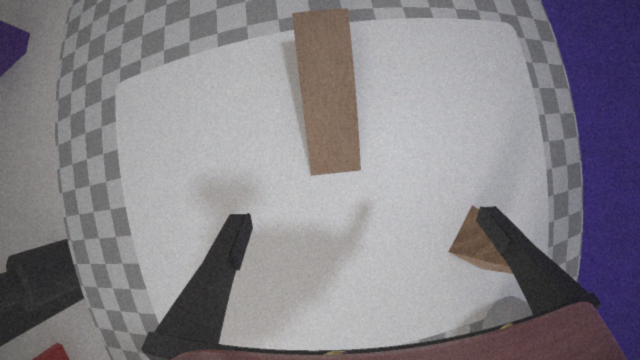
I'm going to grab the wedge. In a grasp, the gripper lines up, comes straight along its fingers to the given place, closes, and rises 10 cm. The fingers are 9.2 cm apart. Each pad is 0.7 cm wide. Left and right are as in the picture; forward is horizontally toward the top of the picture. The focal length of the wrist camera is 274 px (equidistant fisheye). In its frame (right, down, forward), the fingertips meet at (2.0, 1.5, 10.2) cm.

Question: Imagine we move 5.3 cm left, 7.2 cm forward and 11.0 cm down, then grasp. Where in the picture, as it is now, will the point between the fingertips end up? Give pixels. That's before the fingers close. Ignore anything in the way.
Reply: (279, 101)

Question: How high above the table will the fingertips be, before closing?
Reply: 0.6 cm

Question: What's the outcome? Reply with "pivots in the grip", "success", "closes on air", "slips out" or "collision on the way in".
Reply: collision on the way in

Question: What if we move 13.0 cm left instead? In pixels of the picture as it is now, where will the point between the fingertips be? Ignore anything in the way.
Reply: (95, 209)

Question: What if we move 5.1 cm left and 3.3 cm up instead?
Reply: (205, 239)
